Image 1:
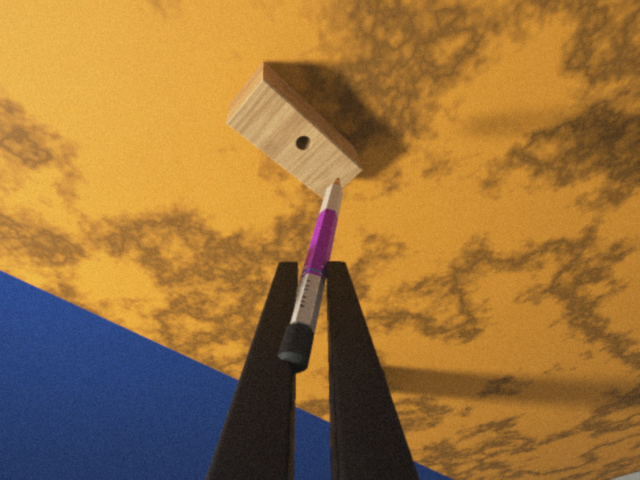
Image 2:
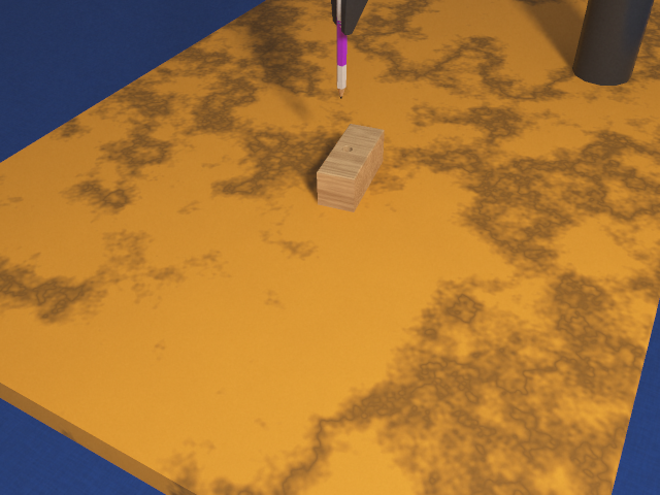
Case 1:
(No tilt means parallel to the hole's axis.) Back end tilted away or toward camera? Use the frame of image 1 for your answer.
toward

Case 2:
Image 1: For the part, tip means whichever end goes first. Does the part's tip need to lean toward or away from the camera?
It needs to lean toward the camera.

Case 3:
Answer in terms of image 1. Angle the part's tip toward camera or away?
toward

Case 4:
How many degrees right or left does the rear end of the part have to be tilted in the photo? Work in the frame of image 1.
13° right.

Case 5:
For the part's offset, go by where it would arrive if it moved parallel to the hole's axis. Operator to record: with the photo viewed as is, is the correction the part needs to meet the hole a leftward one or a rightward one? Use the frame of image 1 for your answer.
Leftward

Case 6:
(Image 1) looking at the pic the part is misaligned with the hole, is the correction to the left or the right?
to the left

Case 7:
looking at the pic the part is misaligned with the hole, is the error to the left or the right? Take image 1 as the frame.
to the right

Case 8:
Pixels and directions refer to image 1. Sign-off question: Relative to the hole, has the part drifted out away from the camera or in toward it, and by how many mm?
Out away from the camera, 4 mm
